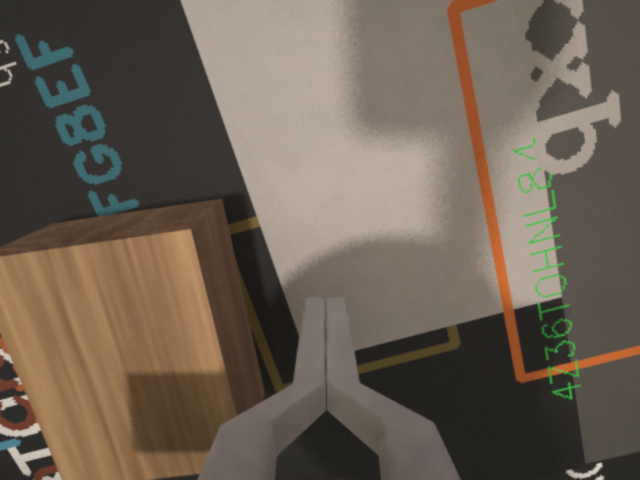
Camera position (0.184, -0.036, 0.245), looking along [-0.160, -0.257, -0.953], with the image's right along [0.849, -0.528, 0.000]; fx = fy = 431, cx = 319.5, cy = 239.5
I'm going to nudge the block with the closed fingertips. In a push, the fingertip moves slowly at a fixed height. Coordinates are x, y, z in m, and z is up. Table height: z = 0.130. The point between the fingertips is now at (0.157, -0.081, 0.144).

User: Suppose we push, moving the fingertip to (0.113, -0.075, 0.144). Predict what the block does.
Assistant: It slides, and turns clockwise by about 30° (seen from above).

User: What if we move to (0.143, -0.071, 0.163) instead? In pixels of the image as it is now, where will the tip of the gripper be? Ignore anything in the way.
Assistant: (244, 348)

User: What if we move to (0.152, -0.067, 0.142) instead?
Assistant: (277, 277)

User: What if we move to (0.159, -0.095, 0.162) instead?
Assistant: (362, 391)
